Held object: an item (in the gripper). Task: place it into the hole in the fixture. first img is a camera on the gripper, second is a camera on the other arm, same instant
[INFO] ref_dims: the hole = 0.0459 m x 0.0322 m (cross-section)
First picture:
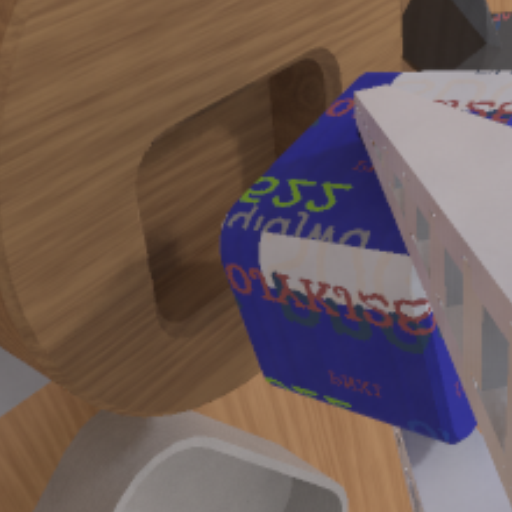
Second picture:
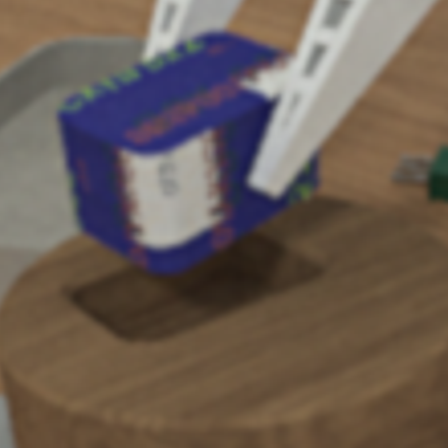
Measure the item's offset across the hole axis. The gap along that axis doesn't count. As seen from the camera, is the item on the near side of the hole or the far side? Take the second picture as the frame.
far
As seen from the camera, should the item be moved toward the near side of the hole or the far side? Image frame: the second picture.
near
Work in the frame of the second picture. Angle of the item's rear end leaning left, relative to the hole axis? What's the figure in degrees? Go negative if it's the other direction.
1
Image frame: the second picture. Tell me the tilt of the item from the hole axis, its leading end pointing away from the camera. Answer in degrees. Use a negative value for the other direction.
8
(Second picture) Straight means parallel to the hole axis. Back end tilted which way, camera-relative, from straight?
Toward the camera.
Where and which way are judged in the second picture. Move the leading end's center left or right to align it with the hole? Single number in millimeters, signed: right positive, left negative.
-2.2
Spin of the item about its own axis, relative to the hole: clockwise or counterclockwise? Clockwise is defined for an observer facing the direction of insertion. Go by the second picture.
Counterclockwise
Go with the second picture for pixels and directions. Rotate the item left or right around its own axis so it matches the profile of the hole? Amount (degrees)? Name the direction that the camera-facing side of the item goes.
Left, 8°
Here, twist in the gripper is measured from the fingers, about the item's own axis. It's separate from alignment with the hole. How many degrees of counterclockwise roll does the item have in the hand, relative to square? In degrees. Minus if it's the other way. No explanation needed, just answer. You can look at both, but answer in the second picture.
4
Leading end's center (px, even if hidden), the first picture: (320, 223)
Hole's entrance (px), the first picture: (254, 190)
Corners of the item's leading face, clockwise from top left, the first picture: (369, 67), (403, 219), (268, 391), (210, 229)
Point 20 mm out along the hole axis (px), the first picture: (364, 221)
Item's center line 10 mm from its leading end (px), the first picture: (384, 232)
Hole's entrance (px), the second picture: (196, 275)
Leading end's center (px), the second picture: (199, 205)
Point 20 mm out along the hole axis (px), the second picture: (186, 184)
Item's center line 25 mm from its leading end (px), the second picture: (186, 93)
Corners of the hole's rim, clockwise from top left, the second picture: (59, 284), (244, 215), (335, 265), (140, 344)
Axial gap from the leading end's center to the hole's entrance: 14.5 mm
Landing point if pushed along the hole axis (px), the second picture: (206, 269)
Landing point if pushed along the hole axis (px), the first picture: (243, 200)
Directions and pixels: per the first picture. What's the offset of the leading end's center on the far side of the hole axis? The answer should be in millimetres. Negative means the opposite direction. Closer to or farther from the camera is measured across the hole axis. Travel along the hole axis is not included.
-2.0
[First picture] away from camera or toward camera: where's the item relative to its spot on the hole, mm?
toward camera, 2.0 mm
